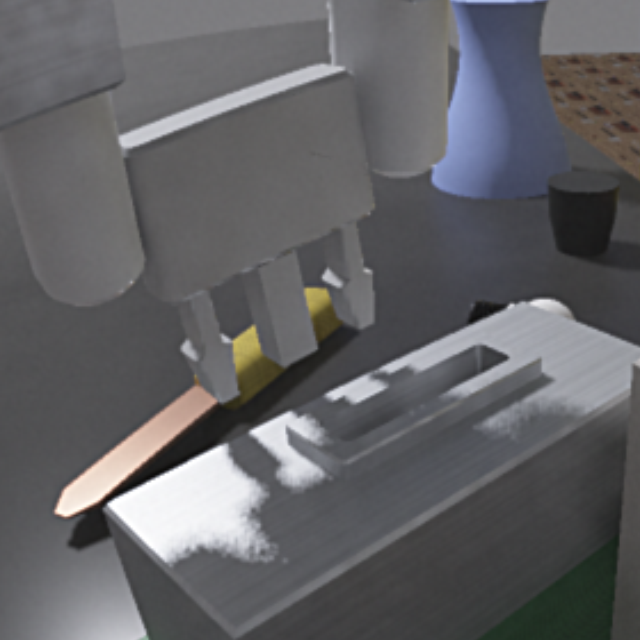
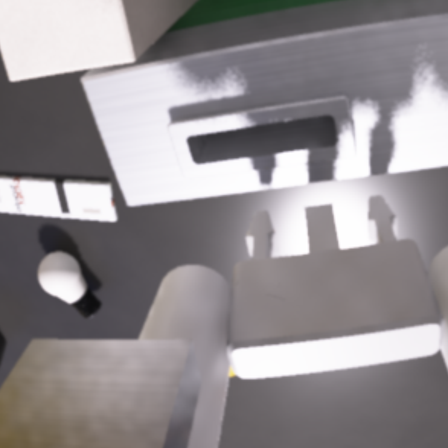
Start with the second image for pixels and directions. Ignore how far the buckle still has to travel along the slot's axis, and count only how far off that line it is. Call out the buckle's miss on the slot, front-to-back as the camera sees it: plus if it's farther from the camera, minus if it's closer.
+15 mm
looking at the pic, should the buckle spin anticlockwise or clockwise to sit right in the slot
anticlockwise
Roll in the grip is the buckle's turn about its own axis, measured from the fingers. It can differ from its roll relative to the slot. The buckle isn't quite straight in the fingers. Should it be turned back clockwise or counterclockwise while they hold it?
It should be turned back clockwise, 3 degrees.
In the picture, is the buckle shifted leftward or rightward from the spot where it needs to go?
It's shifted rightward.
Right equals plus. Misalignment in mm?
15 mm
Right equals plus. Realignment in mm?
-15 mm
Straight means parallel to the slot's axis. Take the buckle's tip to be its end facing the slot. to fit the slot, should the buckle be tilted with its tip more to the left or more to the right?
right
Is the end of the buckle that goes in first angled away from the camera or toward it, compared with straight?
away
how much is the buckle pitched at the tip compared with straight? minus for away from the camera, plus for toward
-2°
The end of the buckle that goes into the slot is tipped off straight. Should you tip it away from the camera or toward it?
toward
